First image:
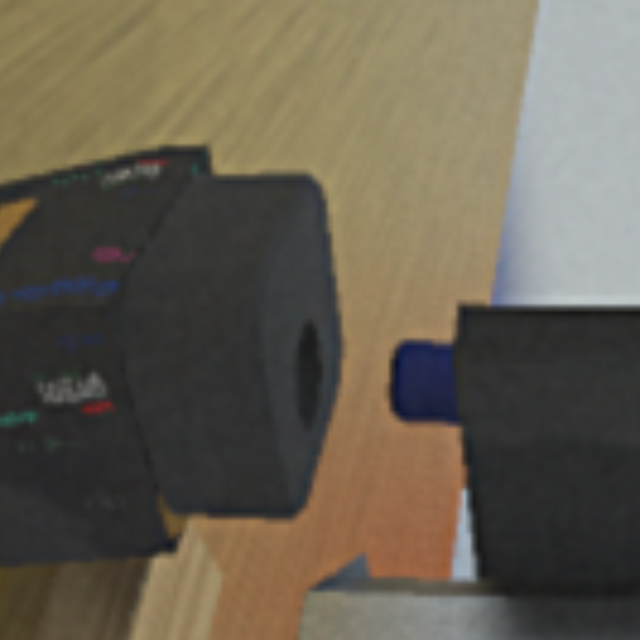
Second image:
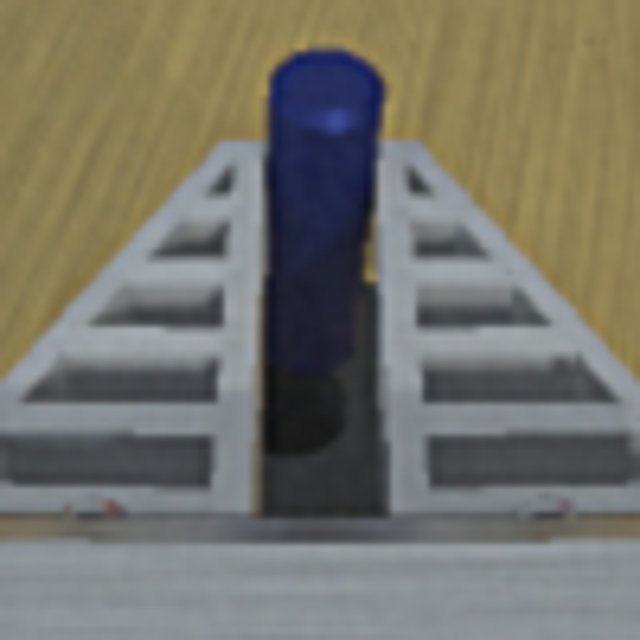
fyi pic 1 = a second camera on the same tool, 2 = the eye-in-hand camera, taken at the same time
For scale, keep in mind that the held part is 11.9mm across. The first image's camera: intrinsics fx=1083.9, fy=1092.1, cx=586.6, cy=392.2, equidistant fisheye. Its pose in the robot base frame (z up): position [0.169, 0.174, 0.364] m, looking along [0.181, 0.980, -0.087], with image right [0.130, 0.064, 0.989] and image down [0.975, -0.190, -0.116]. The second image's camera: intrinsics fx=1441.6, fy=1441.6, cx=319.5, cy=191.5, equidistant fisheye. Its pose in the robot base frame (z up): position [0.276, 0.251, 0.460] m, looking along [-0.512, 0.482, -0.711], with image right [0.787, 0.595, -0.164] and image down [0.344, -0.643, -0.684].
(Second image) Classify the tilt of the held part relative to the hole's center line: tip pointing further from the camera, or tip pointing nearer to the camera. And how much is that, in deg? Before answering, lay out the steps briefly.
If it were straight, the held part would be seen about 36° from end-on
It's seen about 36° from end-on
Its rear end leans 36 - 36 = 0°
=> 0°
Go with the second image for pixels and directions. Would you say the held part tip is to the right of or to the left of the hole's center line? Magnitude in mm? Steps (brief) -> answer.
Tip at (309, 341), hole at (289, 406)
Gap along the axis ≈ 11.7 mm
Pushed straight in, it lands at (309, 395)
Its miss has a component of 20.6 px to the right
Scale that way ≈ 7.8 px/mm
Offset = 20.6 / 7.8 = 2.6 mm
=> right, 2.6 mm
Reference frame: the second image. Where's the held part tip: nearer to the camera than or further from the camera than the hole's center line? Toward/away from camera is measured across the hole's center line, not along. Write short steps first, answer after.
The second image: tip at (309, 341), hole at (289, 406)
The first image: tip at (393, 380), hole at (309, 375)
Let g be the gap along the axis, d the offset away from the second image's camera, and s the offset to the right in the second image
s ≈ 2.6 mm
In the second image it looks 7.9 mm out along the axis: 0.55 g + 0.83 d - 0.01 s = 7.9
In the first image it looks 12.1 mm out along the axis: 0.97 g + 0.16 d + 0.18 s = 12.1
Solving: g = 11.7 mm, d = 1.8 mm
=> further
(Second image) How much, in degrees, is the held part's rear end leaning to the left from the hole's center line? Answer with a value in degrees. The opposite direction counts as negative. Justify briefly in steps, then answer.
Tip at (309, 341)
30 mm back along its center line: (320, 176)
If it were straight, that would be at (307, 174)
The difference has a component of 13.3 px to the right
At about 9.41 px/mm, that's 13.3 / 9.41 = 1.4 mm
Its rear end leans asin(1.4 / 30) = 3° that way, so its tip points to the left
=> -3
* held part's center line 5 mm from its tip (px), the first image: (427, 382)
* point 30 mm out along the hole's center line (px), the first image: (519, 379)
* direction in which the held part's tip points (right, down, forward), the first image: [-1.00, -0.05, -0.04]
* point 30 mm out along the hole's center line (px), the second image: (284, 257)
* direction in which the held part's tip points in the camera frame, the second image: [-0.05, 0.66, 0.75]
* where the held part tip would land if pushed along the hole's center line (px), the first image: (314, 379)
